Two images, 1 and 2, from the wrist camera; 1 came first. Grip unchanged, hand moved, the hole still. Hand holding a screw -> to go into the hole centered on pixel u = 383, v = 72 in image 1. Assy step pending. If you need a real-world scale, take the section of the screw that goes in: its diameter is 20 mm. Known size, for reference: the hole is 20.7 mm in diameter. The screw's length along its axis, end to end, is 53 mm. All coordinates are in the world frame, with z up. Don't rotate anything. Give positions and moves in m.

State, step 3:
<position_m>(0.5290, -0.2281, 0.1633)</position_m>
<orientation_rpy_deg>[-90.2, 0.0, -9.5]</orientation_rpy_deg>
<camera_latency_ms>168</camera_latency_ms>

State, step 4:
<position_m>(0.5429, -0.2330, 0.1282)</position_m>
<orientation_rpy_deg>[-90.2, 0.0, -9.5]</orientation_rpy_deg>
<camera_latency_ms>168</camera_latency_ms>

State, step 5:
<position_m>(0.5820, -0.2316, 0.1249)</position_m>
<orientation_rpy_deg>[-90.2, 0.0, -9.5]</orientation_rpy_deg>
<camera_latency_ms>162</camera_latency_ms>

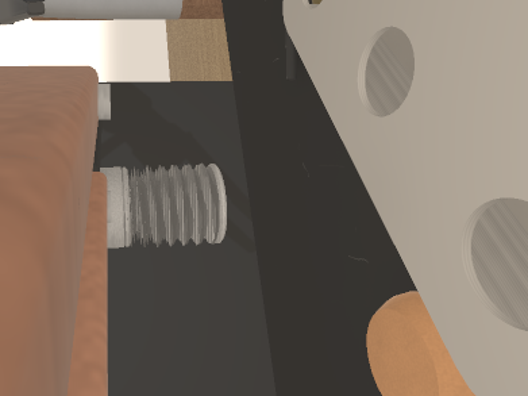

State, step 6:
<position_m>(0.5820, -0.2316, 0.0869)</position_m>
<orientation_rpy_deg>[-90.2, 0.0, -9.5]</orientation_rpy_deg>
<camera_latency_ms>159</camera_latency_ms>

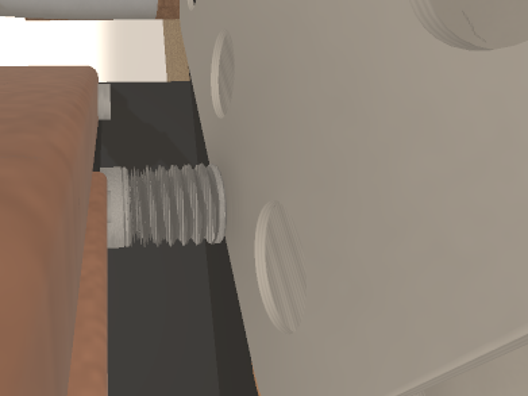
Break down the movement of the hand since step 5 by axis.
(0.0000, 0.0000, -0.0380)
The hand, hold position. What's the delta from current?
(0.0000, 0.0000, 0.0000)
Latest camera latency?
159 ms
